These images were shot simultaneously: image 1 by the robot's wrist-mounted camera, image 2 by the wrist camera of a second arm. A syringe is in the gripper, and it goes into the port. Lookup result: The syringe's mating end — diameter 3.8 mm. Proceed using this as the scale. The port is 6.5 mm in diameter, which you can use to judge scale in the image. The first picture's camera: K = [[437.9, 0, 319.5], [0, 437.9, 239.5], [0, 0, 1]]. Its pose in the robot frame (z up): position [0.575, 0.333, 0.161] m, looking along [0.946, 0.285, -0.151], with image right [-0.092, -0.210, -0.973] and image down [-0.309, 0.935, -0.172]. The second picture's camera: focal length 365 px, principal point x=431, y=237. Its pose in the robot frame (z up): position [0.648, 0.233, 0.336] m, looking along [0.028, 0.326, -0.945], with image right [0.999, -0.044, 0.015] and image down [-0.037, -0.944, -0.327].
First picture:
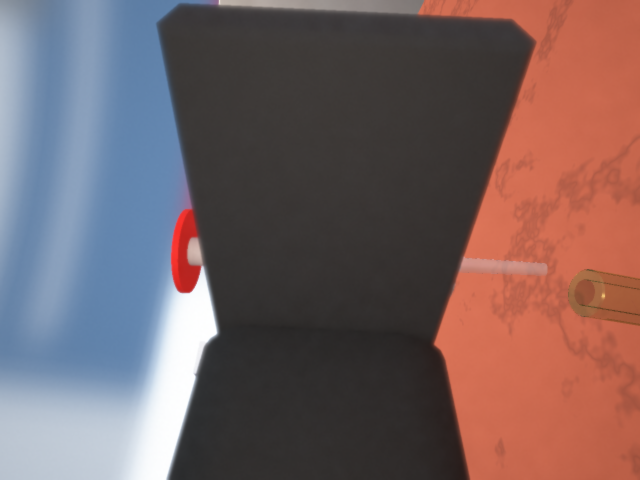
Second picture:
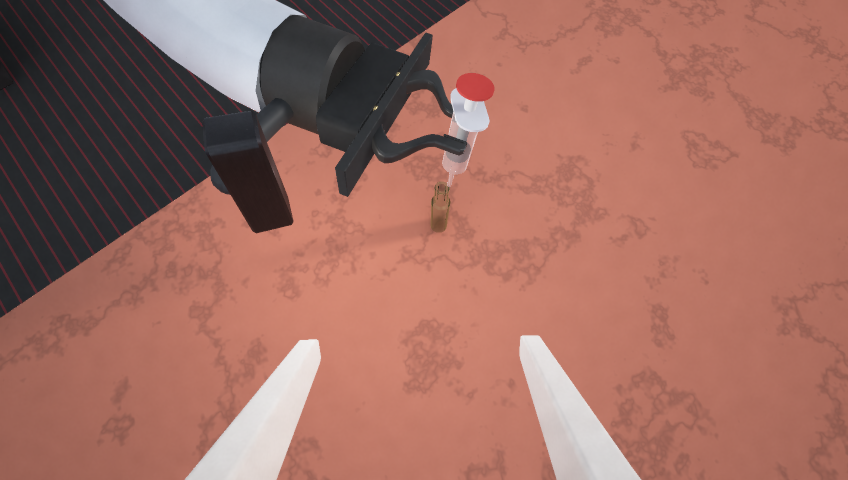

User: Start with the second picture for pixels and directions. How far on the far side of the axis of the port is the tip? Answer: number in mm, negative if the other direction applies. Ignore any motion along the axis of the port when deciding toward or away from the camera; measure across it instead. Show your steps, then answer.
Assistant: The second picture: tip at x=449, y=185, port at x=442, y=187
The first picture: tip at x=544, y=269, port at x=584, y=292
Let g be the gap along the axis, d the offset away from the second picture's camera, and s the offset to the right in the second picture
s ≈ 5.1 mm
In the second picture it looks 2.2 mm out along the axis: 0.45 g + 0.89 d - 0.02 s = 2.2
In the first picture it looks 9.1 mm out along the axis: 0.76 g + 0.29 d + 0.58 s = 9.1
Solving: g = 8.8 mm, d = -1.9 mm
Answer: -1.9

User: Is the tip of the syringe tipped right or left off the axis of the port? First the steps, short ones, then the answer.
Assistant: Tip at x=449, y=185
50 mm back along its center line: x=461, y=137
If it were straight, that would be at x=453, y=148
The difference has a component of 7.0 px right
At about 1.59 px/mm, that's 7.0 / 1.59 = 4.4 mm
Its back end leans asin(4.4 / 50) = 5° that way, so its tip points left
Answer: Left

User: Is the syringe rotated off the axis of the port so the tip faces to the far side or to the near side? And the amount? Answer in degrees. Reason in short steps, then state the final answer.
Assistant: If it were straight, the syringe would be seen about 27° from end-on
It's seen about 38° from end-on
Its back end leans 38 - 27 = 11° to the far side, so its tip points to the near side
Answer: 11° to the near side
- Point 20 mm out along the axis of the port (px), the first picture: x=509, y=279
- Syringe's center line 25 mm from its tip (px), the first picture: x=443, y=264
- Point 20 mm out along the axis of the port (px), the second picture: x=443, y=175
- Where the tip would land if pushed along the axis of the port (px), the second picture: x=448, y=190
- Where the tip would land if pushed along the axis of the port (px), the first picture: x=575, y=275

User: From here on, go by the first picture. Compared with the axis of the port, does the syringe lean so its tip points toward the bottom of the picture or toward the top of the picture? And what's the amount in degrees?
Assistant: 7° up

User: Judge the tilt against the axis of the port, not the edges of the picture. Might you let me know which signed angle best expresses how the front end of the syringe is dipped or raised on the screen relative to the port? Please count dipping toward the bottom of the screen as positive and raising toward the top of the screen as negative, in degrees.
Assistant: -7°

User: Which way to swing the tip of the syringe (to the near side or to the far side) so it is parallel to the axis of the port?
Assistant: Far side

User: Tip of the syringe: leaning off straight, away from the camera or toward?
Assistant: Toward
